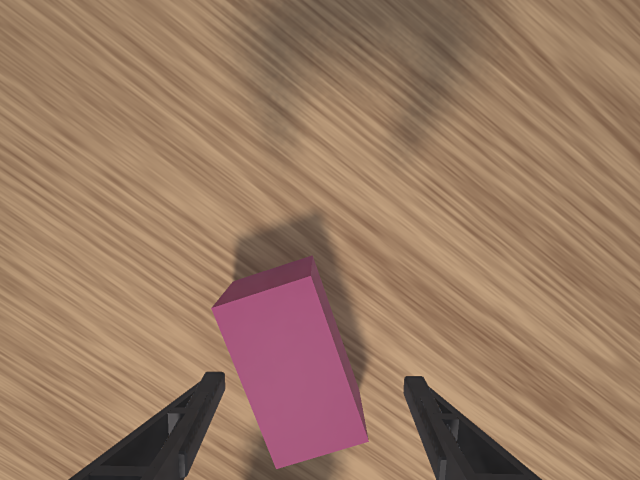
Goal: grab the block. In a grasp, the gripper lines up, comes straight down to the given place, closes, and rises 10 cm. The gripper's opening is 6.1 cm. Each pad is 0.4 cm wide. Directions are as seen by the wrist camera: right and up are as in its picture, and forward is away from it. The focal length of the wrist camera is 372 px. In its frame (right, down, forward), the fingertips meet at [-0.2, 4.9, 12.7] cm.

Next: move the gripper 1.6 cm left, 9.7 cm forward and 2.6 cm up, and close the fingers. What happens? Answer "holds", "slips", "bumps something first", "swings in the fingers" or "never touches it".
slips
